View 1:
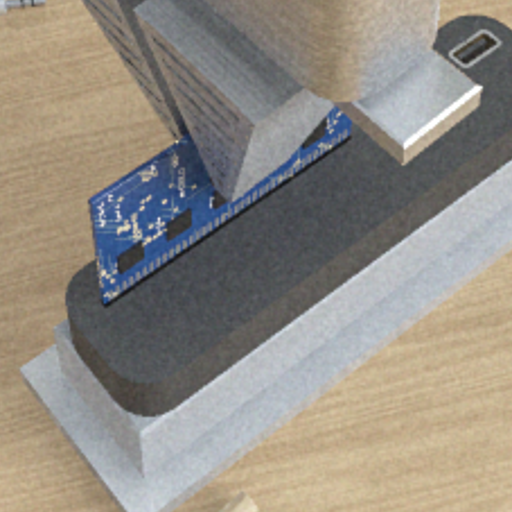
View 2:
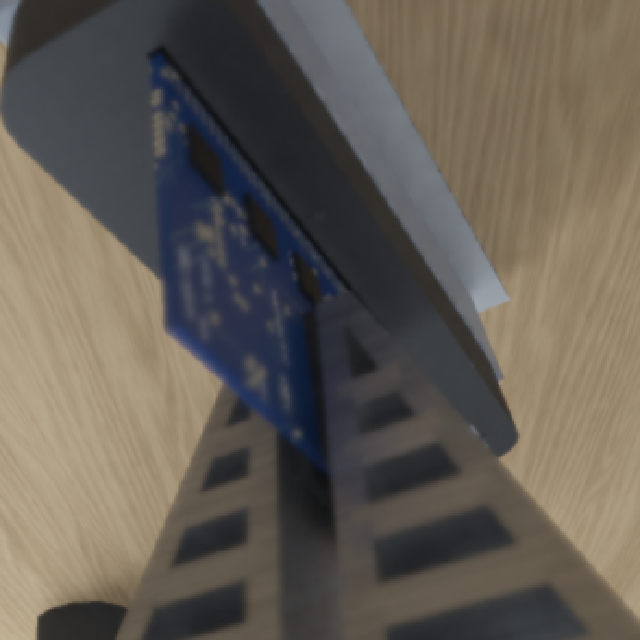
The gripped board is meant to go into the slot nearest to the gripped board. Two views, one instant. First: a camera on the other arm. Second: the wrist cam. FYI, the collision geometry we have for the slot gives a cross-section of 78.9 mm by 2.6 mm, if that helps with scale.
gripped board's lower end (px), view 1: (230, 214)
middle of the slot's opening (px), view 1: (231, 216)
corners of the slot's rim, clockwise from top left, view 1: (101, 298), (343, 133), (350, 139), (108, 306)
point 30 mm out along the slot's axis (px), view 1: (233, 144)
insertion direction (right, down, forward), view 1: [0.08, 0.63, 0.78]
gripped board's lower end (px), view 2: (294, 230)
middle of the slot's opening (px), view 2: (294, 226)
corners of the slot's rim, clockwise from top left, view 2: (148, 58), (166, 48), (394, 341), (381, 346)
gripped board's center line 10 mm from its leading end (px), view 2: (305, 279)
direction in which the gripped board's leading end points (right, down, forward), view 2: [-0.08, -0.70, 0.71]
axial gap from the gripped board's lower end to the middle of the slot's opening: 1.3 mm
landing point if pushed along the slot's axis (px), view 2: (293, 225)
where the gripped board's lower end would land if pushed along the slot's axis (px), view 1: (230, 217)
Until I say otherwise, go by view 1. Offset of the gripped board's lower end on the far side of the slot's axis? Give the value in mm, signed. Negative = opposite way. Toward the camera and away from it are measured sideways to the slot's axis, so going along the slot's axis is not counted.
-0.2
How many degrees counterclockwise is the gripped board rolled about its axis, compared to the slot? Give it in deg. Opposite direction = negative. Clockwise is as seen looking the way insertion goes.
0
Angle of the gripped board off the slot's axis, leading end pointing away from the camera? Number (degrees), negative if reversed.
0
